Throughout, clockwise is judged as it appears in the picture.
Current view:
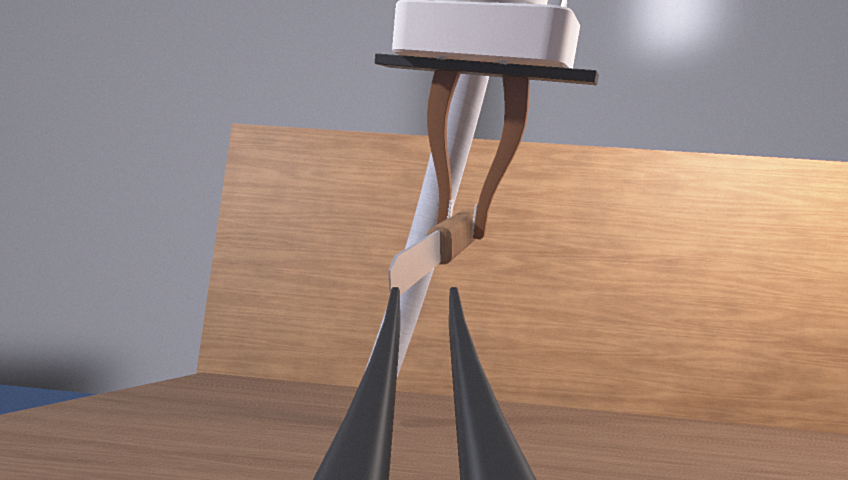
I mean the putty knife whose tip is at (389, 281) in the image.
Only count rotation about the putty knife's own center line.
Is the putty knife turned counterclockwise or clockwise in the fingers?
counterclockwise
